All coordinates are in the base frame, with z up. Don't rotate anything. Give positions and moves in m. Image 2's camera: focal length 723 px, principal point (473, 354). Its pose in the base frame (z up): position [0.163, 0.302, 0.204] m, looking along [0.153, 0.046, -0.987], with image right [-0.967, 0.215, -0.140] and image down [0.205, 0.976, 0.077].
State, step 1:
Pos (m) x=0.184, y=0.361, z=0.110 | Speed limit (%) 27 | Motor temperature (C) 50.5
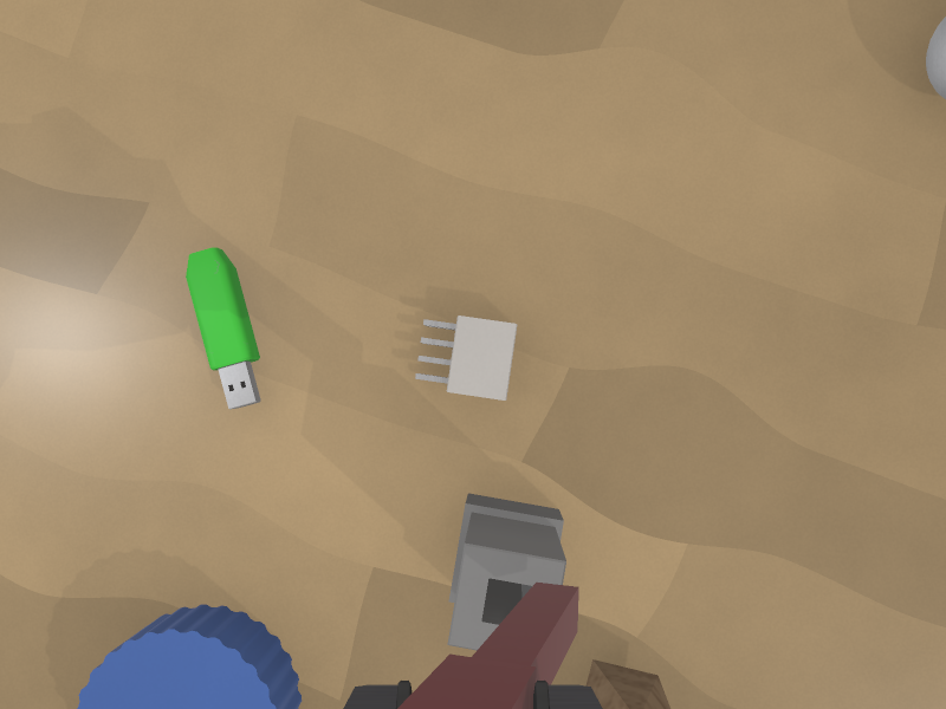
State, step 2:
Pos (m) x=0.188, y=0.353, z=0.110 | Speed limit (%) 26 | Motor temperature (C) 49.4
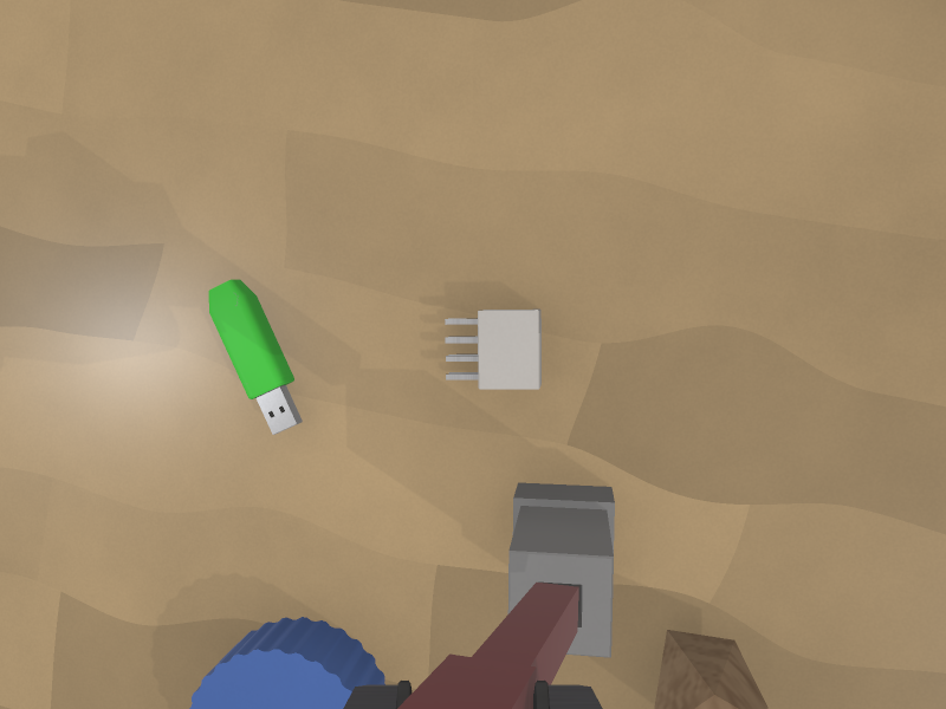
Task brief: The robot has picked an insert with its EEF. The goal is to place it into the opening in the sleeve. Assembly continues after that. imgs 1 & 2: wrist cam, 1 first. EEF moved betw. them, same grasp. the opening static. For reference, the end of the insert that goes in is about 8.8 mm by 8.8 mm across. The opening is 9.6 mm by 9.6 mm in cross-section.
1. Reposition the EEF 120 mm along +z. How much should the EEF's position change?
x=0.000, y=0.000, z=0.120

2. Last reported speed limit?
26%

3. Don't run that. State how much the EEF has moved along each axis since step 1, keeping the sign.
x=0.004, y=-0.008, z=0.000

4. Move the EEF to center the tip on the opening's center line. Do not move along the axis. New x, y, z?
x=0.188, y=0.357, z=0.110
